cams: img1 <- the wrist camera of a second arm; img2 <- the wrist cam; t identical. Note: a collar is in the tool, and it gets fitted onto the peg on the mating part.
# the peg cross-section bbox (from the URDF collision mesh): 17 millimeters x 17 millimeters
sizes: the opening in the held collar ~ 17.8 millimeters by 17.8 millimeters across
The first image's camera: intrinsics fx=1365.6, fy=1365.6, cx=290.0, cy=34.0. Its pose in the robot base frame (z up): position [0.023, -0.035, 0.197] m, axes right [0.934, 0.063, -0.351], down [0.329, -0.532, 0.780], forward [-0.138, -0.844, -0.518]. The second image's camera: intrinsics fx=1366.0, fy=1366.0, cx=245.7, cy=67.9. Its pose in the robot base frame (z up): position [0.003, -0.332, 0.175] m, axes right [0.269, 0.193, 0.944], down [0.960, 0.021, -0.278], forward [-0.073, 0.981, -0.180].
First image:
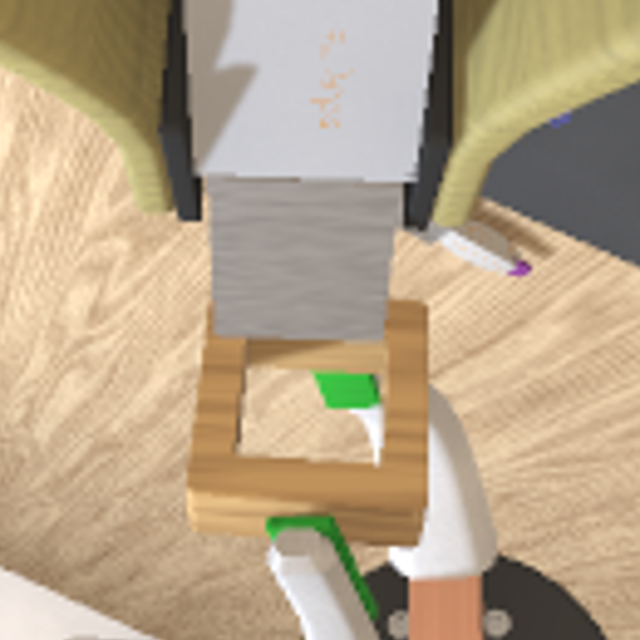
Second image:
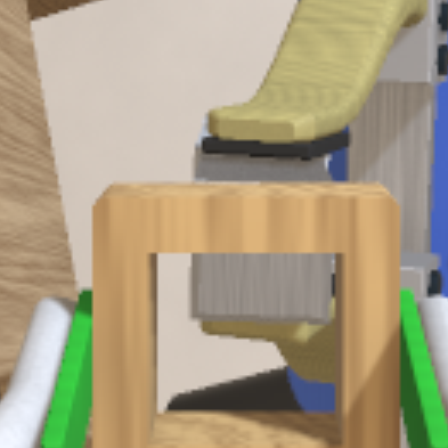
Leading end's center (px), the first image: (313, 391)
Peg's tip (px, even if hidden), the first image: (300, 274)
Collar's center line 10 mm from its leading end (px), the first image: (311, 430)
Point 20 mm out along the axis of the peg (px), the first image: (297, 370)
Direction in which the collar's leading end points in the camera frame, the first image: [0.01, -0.69, -0.72]
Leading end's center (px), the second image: (246, 323)
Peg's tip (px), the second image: (262, 254)
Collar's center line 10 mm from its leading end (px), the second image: (246, 348)
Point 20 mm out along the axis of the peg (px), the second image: (264, 287)
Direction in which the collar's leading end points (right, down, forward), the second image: [0.00, -0.04, 1.00]
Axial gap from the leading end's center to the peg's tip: 28 mm
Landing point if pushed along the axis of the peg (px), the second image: (246, 270)
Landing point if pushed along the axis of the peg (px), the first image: (320, 260)
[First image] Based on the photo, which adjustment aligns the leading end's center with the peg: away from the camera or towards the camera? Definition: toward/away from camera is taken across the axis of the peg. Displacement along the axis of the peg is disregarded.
Towards
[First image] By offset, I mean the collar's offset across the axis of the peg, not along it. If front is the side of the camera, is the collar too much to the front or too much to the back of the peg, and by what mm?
Too much to the back, 2 mm.
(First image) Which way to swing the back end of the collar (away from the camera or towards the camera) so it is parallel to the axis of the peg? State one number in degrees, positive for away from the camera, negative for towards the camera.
0
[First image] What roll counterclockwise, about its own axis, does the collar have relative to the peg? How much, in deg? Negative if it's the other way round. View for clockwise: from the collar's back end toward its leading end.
+2
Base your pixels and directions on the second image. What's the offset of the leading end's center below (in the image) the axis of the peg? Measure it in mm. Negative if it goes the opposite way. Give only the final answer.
+2
